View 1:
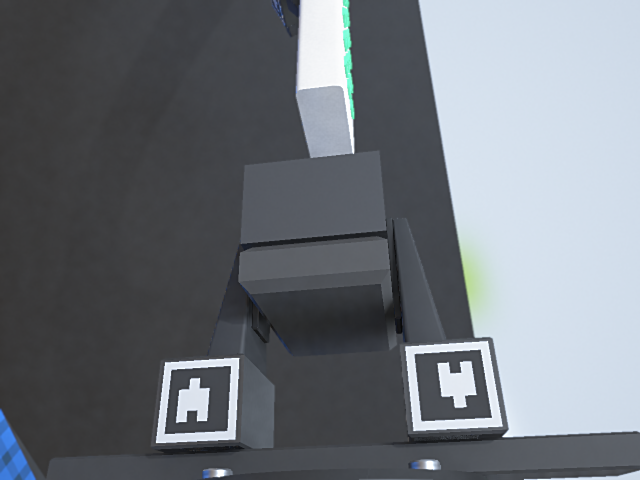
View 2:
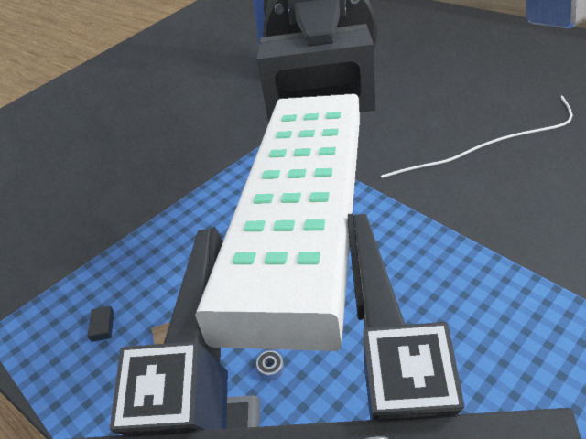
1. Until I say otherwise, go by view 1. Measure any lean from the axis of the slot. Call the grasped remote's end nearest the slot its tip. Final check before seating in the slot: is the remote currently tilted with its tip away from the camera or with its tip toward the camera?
It is tilted with its tip 7° toward the camera.
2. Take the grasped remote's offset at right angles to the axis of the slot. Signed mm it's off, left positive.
-0.9 mm
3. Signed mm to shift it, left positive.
0.9 mm
